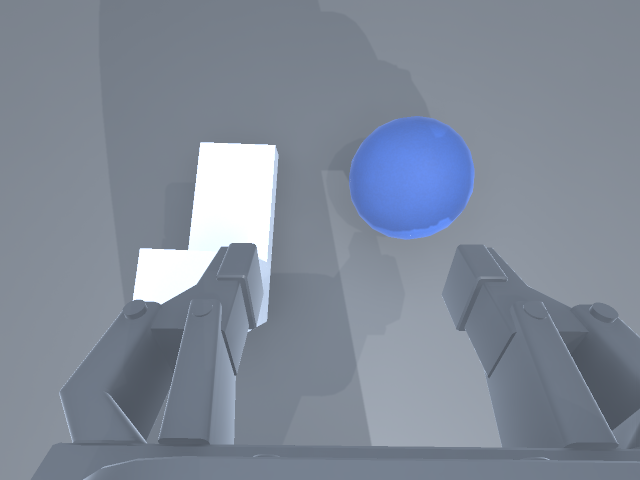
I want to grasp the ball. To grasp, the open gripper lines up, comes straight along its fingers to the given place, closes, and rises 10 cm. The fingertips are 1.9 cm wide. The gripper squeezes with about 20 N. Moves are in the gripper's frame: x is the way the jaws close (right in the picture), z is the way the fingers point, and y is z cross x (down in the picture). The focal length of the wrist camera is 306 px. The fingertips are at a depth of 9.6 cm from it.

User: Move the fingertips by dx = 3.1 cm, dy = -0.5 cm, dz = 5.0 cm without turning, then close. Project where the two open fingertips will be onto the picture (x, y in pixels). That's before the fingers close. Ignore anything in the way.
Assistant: (348, 185) and (483, 186)

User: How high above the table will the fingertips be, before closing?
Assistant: 3.4 cm

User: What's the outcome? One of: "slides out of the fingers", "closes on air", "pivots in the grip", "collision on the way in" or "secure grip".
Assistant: secure grip

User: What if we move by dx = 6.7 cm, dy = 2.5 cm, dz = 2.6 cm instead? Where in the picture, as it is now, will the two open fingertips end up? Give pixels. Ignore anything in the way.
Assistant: (434, 274) and (572, 274)

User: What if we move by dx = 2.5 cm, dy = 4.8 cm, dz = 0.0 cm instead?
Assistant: (335, 360) and (480, 361)

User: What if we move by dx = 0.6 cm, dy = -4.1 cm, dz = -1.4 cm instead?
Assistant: (253, 160) and (549, 161)

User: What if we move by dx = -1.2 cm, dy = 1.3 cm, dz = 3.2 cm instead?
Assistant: (249, 243) and (388, 243)

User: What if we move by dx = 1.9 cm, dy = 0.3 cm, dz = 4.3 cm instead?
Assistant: (322, 210) and (459, 211)

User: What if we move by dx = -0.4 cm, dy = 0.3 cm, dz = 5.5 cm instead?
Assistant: (272, 198) and (398, 198)
